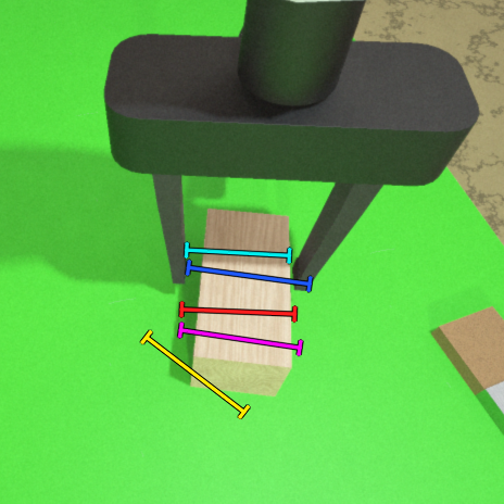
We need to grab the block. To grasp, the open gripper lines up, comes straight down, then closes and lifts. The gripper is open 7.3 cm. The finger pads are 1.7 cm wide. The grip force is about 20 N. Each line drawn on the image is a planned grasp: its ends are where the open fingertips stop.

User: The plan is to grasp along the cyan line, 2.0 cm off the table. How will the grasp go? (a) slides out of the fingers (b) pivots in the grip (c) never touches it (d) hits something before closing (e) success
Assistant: e
